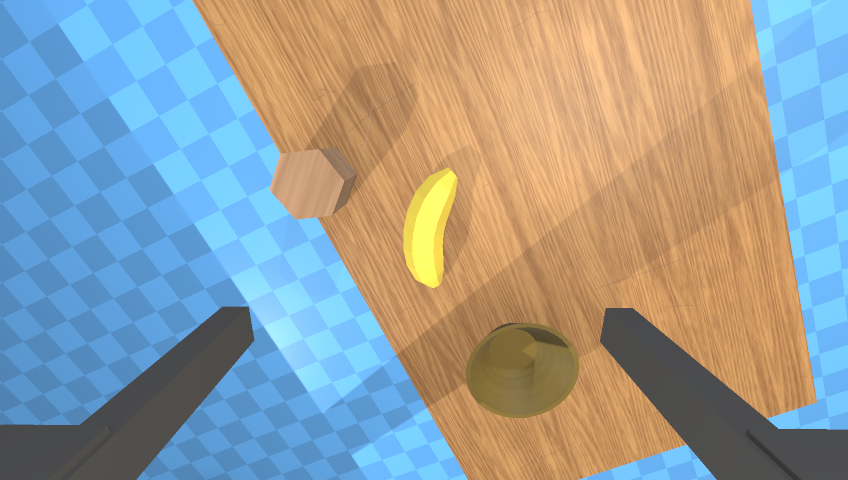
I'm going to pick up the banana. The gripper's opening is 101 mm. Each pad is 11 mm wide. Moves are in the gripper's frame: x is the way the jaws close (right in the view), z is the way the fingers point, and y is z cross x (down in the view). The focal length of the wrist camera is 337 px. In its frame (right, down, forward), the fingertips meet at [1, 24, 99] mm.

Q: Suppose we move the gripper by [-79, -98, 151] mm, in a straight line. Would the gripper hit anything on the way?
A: No.
